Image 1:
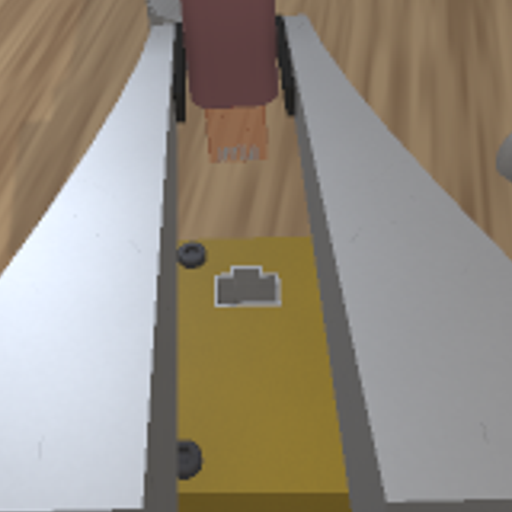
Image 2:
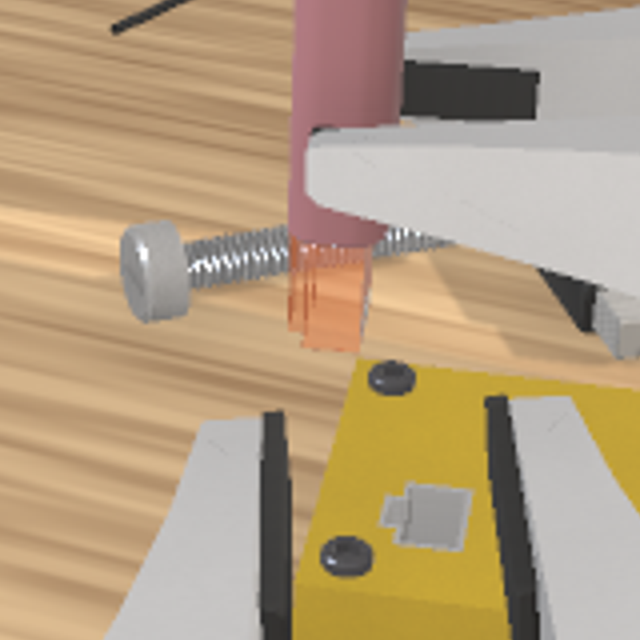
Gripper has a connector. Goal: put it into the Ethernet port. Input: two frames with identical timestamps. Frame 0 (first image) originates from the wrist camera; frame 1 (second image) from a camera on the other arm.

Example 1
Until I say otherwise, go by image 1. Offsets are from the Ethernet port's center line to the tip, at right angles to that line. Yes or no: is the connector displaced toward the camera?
No
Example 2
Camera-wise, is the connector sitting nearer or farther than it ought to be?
farther
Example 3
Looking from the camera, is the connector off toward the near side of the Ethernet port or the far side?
Far side
